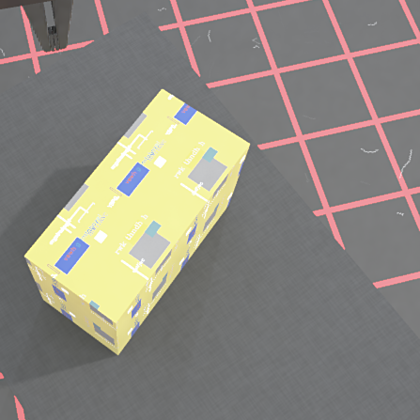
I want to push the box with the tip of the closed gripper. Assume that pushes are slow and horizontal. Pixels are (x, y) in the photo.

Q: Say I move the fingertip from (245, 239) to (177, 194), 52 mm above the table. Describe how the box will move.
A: It slides, and turns counterclockwise by about 25° (seen from above).
